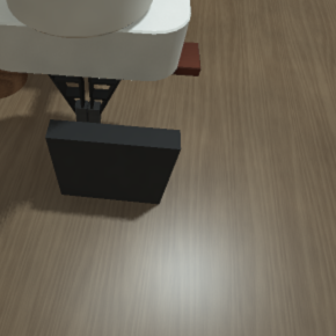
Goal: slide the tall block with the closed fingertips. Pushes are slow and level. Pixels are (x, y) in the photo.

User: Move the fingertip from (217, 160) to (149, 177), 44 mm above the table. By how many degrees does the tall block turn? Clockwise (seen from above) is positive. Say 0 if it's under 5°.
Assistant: 11
